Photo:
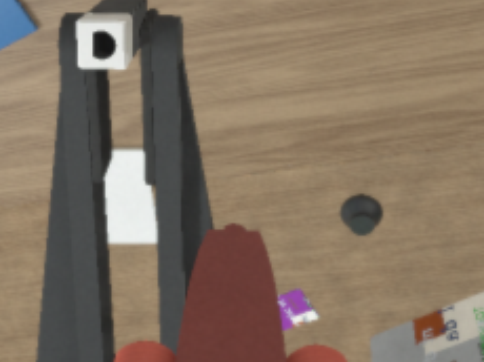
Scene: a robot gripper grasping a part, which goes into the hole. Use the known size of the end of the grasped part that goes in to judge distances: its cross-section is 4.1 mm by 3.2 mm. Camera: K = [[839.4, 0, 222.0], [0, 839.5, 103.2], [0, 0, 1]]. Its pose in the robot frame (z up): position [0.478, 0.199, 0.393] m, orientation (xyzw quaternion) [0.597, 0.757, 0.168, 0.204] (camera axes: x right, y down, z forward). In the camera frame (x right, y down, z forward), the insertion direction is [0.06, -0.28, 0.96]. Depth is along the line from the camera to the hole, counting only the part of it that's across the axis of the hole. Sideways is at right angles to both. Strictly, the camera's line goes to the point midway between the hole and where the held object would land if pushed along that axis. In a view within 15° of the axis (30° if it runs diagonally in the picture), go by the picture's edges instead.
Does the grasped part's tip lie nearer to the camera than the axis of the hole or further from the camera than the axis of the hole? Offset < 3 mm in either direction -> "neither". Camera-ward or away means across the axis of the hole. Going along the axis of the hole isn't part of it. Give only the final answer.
further

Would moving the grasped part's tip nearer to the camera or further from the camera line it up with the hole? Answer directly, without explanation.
nearer

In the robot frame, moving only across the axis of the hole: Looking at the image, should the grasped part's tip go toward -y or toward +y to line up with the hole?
-y

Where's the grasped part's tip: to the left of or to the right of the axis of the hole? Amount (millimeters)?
right, 26.4 mm

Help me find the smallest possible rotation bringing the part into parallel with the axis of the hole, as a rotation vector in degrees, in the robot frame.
[2, 1, 0]

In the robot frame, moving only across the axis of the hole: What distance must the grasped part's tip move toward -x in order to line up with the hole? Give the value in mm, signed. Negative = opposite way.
13.3

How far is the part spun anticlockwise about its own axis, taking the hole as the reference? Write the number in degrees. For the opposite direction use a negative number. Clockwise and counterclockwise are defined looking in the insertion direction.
0.0

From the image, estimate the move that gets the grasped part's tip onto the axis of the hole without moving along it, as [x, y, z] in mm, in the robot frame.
[-13.3, -24.6, -3.3]
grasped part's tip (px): (233, 237)
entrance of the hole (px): (101, 45)
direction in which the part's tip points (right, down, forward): [0.02, -0.28, 0.96]
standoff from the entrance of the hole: 25.4 mm
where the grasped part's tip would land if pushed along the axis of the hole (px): (240, 166)
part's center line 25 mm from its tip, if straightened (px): (222, 350)
